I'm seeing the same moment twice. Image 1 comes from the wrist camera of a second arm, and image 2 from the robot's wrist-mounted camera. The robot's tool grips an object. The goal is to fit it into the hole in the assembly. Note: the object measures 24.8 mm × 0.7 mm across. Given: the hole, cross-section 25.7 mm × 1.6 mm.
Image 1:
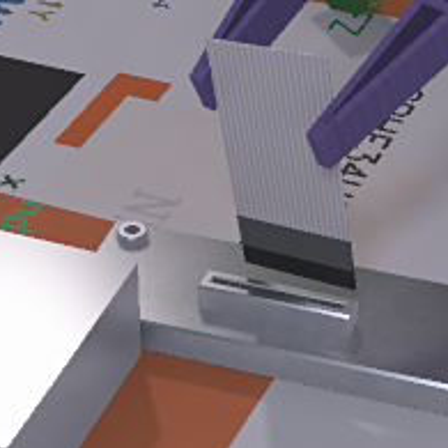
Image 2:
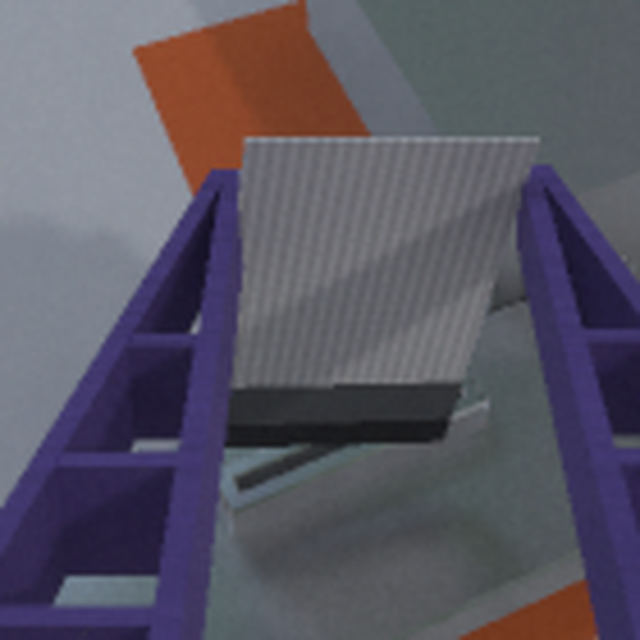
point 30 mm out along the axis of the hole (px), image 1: (284, 145)
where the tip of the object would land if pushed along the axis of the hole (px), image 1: (298, 291)
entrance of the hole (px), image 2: (350, 435)
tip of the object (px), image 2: (323, 442)
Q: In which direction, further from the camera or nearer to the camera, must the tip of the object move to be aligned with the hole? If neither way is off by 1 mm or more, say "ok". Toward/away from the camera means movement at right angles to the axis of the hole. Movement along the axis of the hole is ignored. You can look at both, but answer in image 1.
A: ok
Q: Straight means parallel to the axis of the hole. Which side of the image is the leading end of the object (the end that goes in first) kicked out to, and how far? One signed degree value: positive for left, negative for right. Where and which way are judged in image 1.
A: -10°
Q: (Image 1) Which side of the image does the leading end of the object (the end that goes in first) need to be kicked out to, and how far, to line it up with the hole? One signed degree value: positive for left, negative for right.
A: 10°
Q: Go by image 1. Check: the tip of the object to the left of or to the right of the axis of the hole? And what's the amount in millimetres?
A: 4 mm right
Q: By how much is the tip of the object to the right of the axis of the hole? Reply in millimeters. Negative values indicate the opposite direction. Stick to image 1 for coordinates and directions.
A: +4
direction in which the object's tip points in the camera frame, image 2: [-0.12, 0.70, 0.70]
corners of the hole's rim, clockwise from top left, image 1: (213, 276), (345, 303), (342, 308), (210, 281)
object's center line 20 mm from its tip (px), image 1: (284, 177)
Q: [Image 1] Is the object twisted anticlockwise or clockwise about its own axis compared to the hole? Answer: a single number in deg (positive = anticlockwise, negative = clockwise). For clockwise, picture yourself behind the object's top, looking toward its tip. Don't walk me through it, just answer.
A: -18
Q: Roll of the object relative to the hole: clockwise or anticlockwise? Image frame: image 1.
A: clockwise
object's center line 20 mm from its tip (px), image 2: (353, 318)
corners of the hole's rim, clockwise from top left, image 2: (234, 478), (456, 382), (463, 394), (240, 490)
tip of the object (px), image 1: (299, 275)
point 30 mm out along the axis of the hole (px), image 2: (345, 266)
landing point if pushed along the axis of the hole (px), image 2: (324, 460)
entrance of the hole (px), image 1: (277, 292)
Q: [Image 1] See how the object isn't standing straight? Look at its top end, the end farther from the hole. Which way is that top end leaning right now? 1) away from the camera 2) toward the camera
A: 1
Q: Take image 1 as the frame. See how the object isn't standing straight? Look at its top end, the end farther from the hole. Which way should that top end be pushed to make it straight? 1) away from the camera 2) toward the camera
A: 2
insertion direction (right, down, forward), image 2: [0.04, 0.64, 0.76]
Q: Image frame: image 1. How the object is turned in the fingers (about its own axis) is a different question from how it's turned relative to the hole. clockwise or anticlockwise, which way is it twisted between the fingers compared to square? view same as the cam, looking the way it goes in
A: anticlockwise
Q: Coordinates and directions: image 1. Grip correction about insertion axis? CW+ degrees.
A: +8°
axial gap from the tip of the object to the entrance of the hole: 4 mm
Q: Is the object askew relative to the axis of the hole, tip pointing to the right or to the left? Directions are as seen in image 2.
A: left
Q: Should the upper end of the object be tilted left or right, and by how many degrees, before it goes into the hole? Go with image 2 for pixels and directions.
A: Left, 9 degrees
